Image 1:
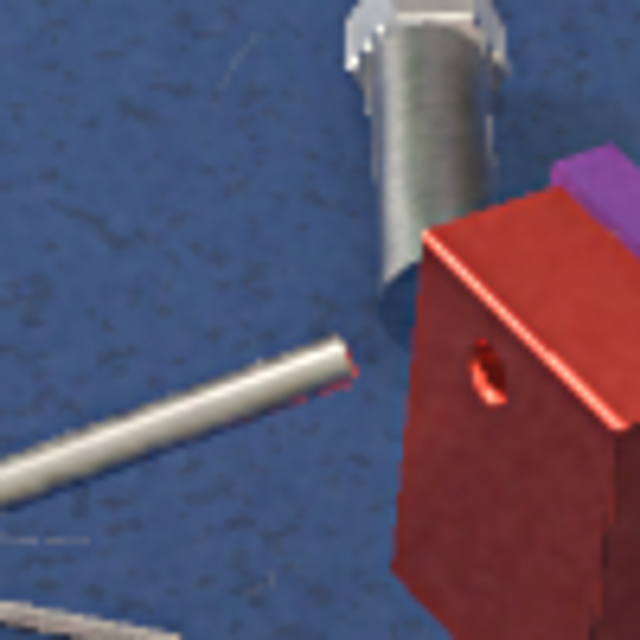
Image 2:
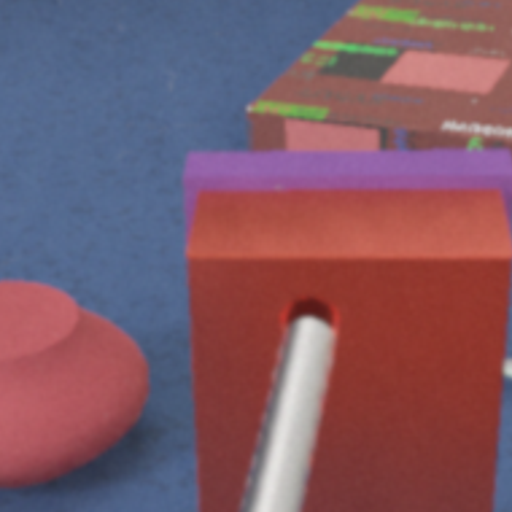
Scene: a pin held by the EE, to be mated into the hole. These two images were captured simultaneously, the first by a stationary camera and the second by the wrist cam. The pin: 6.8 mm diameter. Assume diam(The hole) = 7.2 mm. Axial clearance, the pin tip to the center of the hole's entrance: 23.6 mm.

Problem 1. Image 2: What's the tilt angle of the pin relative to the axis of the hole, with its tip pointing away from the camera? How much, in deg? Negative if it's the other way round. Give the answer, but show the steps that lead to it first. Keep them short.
Tip at [310, 336]
30 mm back along its center line: [273, 499]
If it were straight, that would be at [306, 469]
The difference has a component of 33.8 px away from the camera
At about 7.12 px/mm, that's 33.8 / 7.12 = 4.7 mm
Its rear end leans asin(4.7 / 30) = 9° that way, so its tip points towards the camera
Final answer: -9
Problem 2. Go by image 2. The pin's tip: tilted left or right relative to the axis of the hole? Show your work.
Tip at [310, 336]
30 mm back along its center line: [273, 499]
If it were straight, that would be at [306, 469]
The difference has a component of 32.4 px left
At about 8.79 px/mm, that's 32.4 / 8.79 = 3.7 mm
Its rear end leans asin(3.7 / 30) = 7° that way, so its tip points right
Final answer: right
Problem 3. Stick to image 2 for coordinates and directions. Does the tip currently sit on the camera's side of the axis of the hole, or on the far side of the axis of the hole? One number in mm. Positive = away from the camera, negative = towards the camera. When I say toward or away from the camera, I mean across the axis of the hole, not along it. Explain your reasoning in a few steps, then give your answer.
Image 2: tip at [310, 336], hole at [310, 322]
Image 1: tip at [345, 358], hole at [488, 371]
Let g be the gap along the axis, d the offset away from image 2's camera, and s the offset to the right in image 2
s ≈ 0.1 mm
In image 2 it looks 1.9 mm out along the axis: 0.49 g + 0.87 d = 1.9
In image 1 it looks 16.8 mm out along the axis: 0.88 g + 0.35 d - 0.33 s = 16.8
Solving: g = 23.5 mm, d = -11.1 mm
Final answer: -11.1
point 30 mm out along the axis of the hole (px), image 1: [297, 439]
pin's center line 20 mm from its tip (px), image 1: [204, 410]
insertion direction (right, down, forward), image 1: [0.85, -0.34, 0.40]
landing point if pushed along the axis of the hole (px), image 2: [313, 253]
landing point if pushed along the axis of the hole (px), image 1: [497, 305]
